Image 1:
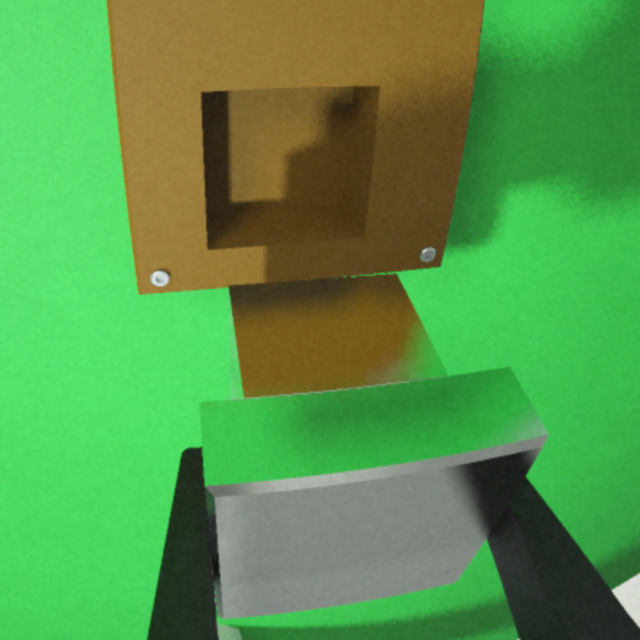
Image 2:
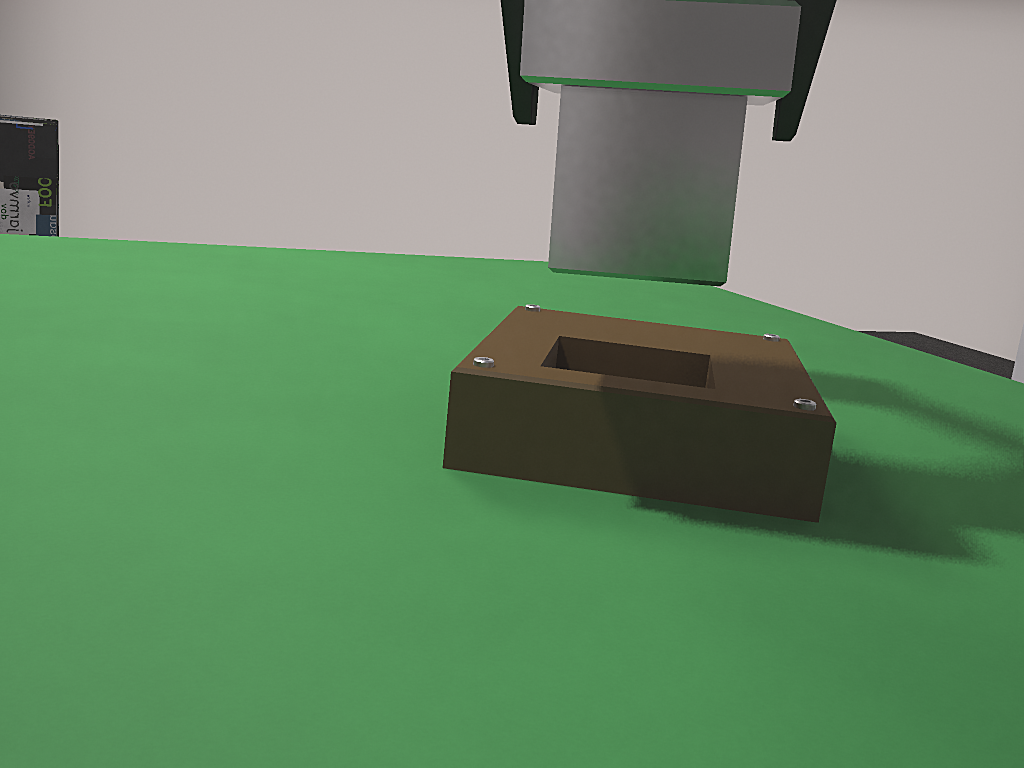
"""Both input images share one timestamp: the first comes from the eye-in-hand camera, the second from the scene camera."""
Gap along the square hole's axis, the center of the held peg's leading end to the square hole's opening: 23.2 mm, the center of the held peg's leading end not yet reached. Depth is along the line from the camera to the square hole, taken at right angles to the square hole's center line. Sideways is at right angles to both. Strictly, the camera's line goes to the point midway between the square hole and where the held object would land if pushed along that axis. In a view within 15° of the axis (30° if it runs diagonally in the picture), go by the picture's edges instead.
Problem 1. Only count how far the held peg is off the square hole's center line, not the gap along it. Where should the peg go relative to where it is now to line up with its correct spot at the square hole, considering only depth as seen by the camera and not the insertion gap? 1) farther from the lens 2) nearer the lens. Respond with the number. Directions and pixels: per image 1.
2

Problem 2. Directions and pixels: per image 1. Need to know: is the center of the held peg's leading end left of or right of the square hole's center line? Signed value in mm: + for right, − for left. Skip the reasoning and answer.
-9.3

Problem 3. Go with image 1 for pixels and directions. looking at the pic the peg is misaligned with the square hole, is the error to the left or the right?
to the left

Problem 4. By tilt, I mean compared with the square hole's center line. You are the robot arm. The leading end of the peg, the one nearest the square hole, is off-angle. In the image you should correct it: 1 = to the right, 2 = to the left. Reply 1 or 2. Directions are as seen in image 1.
2

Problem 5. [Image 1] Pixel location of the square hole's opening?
x=290, y=170

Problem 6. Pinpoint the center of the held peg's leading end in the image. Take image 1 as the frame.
x=308, y=339

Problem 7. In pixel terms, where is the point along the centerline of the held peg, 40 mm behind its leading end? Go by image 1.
x=354, y=513

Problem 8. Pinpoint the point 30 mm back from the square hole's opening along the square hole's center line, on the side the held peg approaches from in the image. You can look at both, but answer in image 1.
x=328, y=250

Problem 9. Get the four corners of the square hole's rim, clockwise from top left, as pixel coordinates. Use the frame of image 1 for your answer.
x=200, y=92, x=380, y=85, x=364, y=237, x=207, y=250

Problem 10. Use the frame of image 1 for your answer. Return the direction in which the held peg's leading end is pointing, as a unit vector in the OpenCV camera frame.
[-0.09, -0.55, 0.83]

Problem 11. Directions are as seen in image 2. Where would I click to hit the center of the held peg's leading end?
x=639, y=269

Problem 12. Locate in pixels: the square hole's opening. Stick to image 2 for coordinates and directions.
x=630, y=360

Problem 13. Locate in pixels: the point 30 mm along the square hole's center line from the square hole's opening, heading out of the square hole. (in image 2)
x=648, y=224

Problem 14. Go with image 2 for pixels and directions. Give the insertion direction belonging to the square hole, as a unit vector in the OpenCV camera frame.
[-0.10, 0.97, 0.24]

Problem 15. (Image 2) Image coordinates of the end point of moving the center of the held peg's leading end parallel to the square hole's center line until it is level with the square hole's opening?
x=624, y=385

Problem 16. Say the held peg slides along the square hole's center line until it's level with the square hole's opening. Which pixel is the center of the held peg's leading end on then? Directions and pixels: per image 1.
x=285, y=272

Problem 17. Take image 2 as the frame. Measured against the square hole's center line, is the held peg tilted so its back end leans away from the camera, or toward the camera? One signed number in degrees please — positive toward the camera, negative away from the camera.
0
